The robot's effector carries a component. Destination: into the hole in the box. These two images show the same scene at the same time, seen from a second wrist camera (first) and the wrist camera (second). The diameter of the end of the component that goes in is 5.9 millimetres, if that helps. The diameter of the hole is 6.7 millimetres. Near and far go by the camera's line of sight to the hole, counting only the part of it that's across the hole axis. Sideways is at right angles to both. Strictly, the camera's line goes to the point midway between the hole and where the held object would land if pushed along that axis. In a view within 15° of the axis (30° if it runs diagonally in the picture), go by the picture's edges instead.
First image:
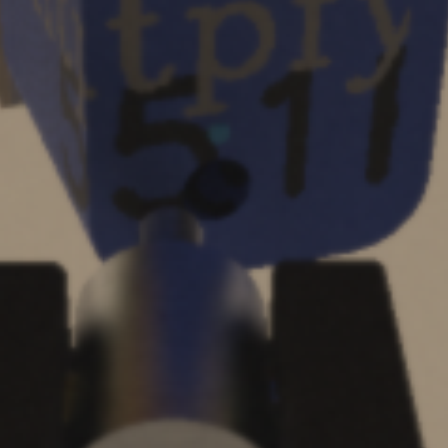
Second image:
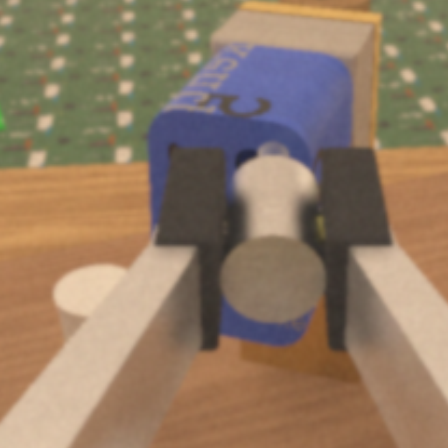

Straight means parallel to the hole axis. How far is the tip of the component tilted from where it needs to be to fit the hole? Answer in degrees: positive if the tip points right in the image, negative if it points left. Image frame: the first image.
+14°
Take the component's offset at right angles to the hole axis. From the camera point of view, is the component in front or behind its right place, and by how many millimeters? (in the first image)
Behind, 0.9 mm
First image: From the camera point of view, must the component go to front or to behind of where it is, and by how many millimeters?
To front, 0.9 mm
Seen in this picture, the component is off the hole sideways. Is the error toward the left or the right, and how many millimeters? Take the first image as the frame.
Toward the left, 5.8 mm
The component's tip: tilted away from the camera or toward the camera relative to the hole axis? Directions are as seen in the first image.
Away
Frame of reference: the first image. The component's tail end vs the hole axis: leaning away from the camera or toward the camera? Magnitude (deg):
Toward, 9°
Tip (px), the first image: (169, 232)
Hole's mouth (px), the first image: (216, 190)
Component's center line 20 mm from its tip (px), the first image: (170, 357)
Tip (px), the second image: (273, 154)
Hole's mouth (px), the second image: (250, 164)
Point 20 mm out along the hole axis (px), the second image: (216, 215)
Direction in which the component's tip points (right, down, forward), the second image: [0.00, -0.36, 0.93]
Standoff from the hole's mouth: 0.9 mm
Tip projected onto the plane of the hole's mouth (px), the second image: (274, 152)
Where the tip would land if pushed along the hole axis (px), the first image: (167, 227)
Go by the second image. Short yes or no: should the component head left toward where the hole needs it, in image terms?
Yes
